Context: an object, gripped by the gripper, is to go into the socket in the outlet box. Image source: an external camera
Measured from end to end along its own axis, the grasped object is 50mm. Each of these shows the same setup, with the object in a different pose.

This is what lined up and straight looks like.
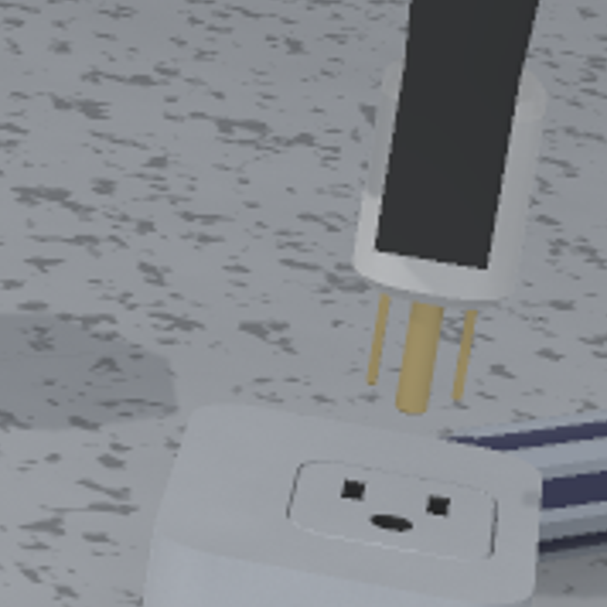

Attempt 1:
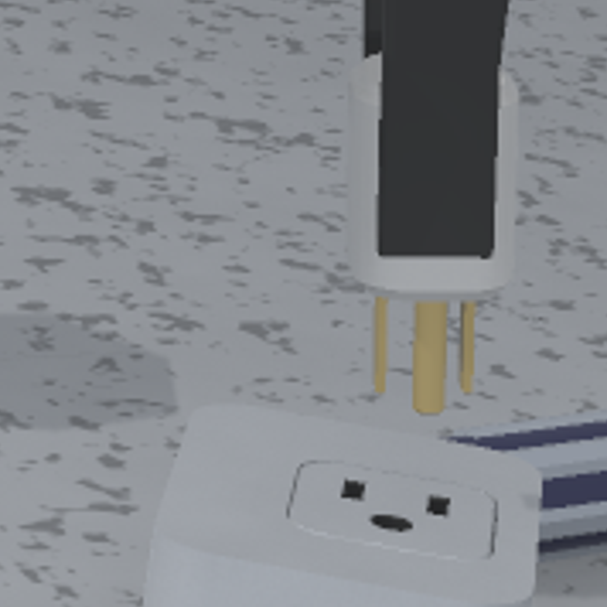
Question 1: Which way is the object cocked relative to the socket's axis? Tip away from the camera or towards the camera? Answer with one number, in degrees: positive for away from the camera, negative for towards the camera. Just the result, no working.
-1
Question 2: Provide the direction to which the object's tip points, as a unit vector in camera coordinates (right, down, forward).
[0.02, 0.97, 0.24]

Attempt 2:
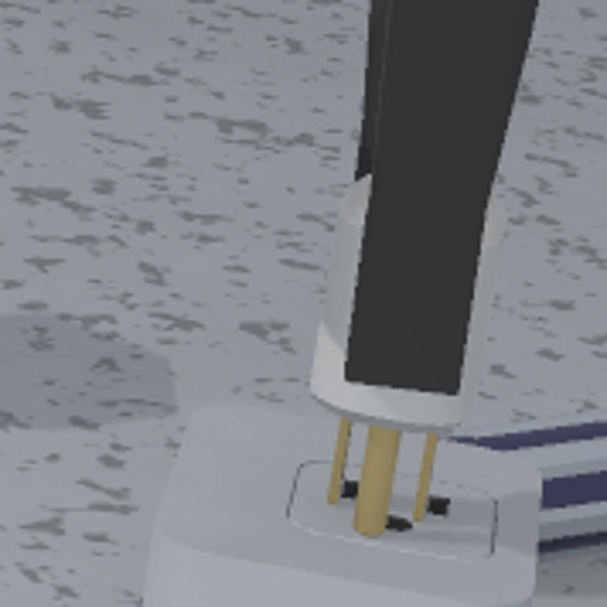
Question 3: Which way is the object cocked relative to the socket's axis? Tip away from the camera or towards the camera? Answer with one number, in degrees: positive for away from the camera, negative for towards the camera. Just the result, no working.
0
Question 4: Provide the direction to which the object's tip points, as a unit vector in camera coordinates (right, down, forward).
[-0.10, 0.96, 0.28]

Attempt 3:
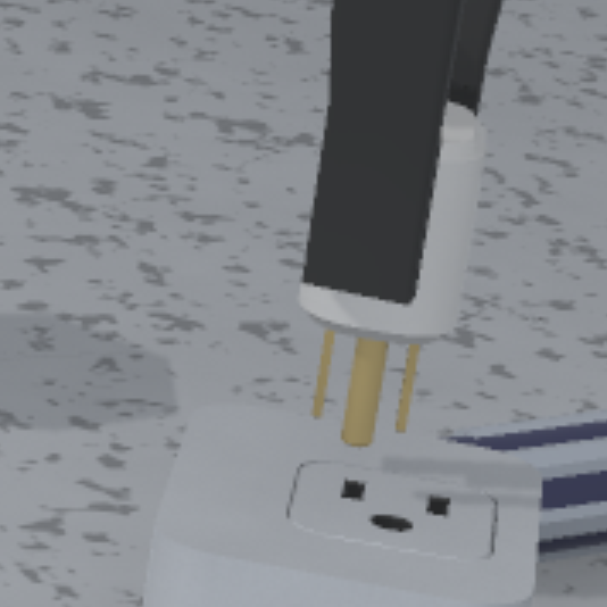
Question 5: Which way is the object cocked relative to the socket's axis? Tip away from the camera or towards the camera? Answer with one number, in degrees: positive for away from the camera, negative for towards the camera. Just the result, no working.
0
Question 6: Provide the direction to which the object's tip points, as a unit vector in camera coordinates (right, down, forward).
[-0.10, 0.96, 0.28]

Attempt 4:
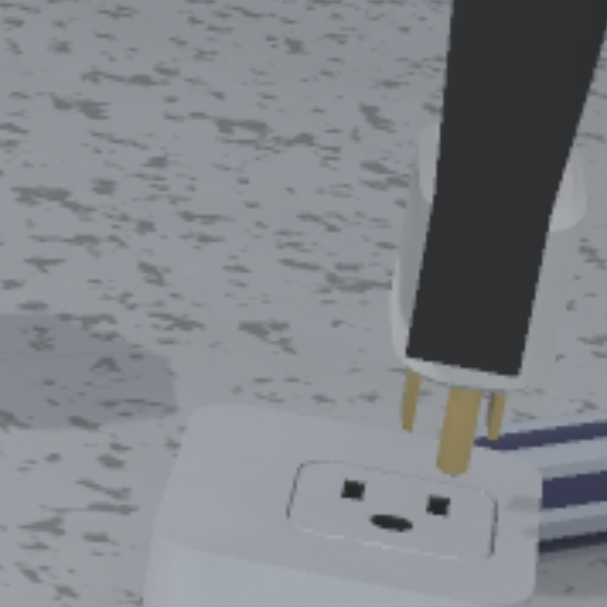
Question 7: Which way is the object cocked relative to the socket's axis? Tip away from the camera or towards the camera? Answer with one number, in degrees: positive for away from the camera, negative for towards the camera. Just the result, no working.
+16
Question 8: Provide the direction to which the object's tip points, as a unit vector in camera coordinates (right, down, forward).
[-0.04, 0.85, 0.52]

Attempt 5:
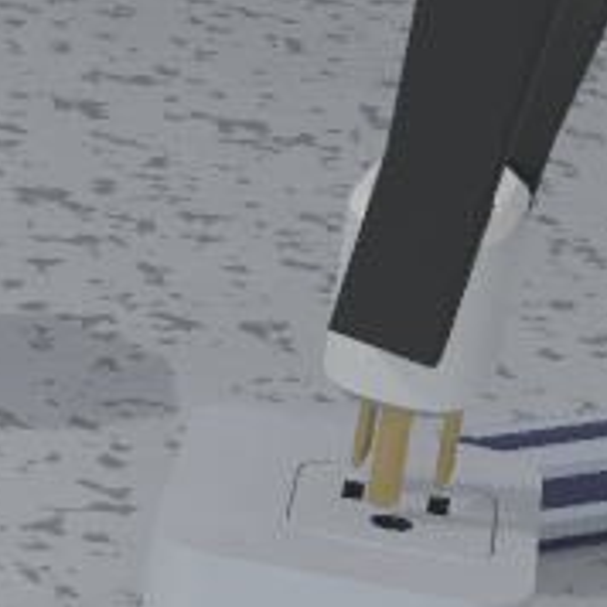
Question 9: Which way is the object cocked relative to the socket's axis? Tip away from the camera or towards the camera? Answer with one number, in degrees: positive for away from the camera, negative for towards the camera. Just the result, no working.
+9
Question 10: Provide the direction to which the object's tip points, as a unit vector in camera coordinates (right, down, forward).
[-0.06, 0.91, 0.41]

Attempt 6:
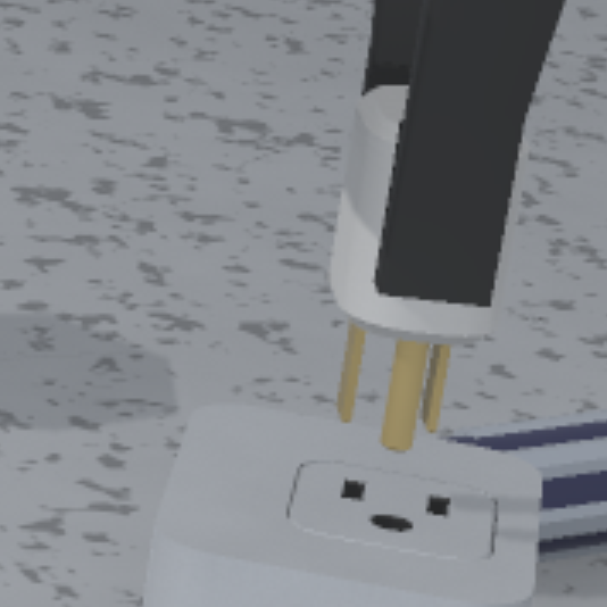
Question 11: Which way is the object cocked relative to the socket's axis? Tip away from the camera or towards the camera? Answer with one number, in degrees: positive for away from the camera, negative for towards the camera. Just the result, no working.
0
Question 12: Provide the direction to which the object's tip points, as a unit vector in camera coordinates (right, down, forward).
[-0.10, 0.96, 0.28]

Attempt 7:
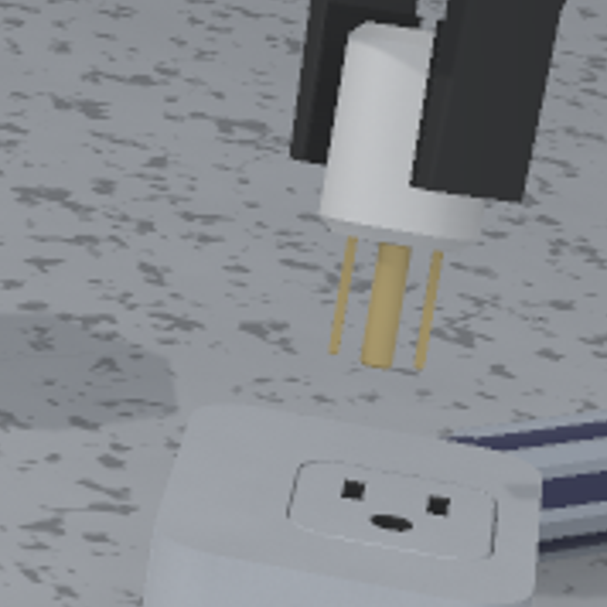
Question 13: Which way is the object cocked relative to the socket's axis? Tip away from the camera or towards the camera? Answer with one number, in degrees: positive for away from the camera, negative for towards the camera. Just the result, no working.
-13
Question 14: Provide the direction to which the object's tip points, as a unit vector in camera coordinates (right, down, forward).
[-0.16, 0.99, 0.05]
